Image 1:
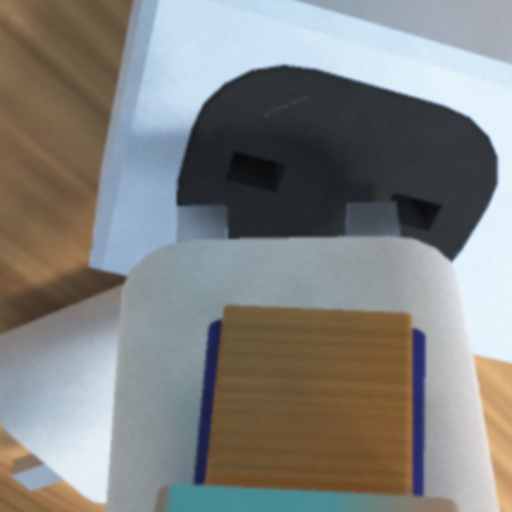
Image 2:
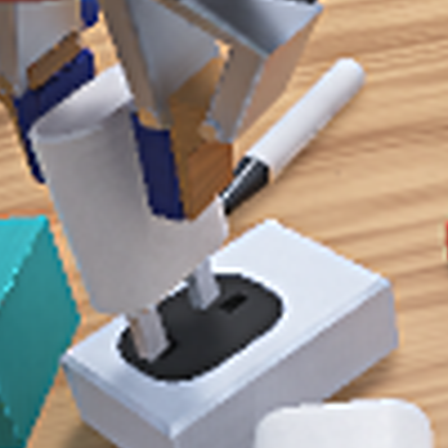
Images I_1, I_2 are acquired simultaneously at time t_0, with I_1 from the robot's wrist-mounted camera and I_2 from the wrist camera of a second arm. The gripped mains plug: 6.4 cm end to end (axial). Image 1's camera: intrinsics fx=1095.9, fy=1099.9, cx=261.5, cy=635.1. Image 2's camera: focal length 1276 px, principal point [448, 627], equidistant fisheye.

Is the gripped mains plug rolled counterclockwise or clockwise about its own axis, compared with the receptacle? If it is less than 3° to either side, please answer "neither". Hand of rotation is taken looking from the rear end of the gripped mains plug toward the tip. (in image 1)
counterclockwise
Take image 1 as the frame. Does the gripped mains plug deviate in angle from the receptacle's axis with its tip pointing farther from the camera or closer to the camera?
farther
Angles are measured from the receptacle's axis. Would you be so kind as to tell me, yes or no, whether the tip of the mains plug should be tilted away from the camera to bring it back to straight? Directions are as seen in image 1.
No
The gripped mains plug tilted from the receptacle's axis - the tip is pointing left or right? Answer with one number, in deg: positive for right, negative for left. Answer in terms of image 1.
-3
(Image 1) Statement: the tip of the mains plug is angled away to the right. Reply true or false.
false
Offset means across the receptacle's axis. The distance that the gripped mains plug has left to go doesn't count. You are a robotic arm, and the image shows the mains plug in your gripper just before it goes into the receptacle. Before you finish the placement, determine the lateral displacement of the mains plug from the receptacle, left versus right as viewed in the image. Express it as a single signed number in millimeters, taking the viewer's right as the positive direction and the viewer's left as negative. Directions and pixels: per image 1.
-6.4 mm
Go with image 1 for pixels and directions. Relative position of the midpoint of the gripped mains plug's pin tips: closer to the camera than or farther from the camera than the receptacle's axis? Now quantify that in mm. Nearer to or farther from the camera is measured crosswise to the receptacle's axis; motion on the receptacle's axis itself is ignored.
closer, 0.4 mm
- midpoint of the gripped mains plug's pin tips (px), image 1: [286, 214]
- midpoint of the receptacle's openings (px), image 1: [334, 192]
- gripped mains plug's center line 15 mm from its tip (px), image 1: [290, 292]
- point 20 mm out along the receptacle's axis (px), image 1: [335, 307]
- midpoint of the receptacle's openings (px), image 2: [200, 325]
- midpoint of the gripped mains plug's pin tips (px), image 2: [181, 326]
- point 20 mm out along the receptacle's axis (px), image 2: [183, 261]
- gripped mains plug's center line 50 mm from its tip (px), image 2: [122, 147]
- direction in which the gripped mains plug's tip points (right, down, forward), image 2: [0.15, 0.66, 0.73]
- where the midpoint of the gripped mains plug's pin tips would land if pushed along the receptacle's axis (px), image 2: [185, 340]
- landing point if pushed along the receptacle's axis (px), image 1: [286, 190]
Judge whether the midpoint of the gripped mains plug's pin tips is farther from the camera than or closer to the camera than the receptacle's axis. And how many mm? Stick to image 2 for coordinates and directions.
closer, 4.4 mm
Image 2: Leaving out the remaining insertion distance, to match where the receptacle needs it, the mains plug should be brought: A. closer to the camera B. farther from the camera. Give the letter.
B
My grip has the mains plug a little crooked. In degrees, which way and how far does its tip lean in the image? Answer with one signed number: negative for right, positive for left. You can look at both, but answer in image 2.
-3°
